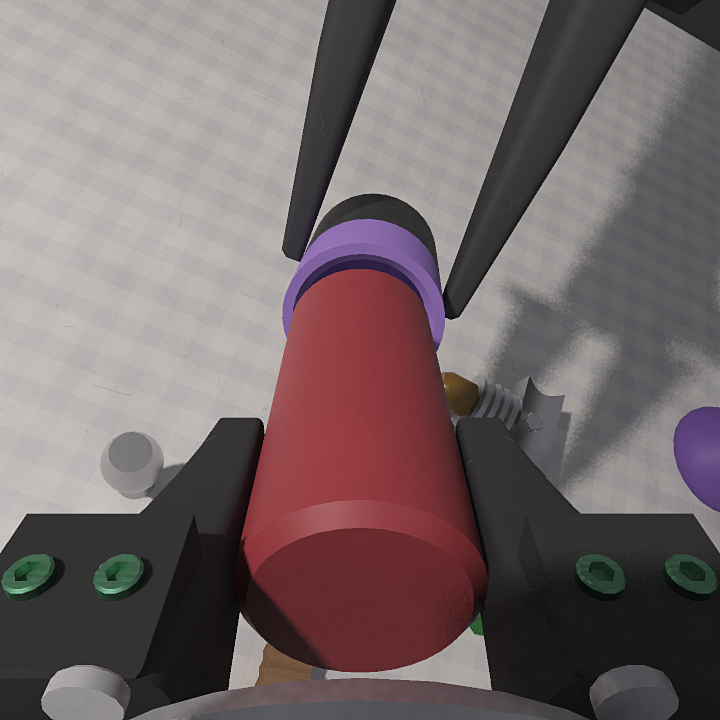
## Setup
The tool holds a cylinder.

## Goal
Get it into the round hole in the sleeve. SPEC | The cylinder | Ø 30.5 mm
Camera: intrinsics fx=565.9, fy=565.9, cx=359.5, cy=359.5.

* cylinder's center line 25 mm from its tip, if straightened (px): [350, 391]
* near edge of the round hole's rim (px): [372, 263]
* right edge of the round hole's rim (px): [424, 332]
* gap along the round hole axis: 14.4 mm
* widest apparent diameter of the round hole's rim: 125 px
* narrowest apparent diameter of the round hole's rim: 112 px
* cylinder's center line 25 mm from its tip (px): [360, 394]
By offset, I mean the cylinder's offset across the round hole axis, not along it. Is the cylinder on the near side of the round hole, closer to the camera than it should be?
Yes
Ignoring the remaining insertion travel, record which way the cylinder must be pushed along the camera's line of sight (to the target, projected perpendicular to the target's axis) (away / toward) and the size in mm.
Away, 4.9 mm
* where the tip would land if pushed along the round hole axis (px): [364, 303]
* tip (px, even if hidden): [360, 330]
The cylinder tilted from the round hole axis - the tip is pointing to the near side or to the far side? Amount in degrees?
1 degree to the near side
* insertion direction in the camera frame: [0.07, -0.49, 0.87]
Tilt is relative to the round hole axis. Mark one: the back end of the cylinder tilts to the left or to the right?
right
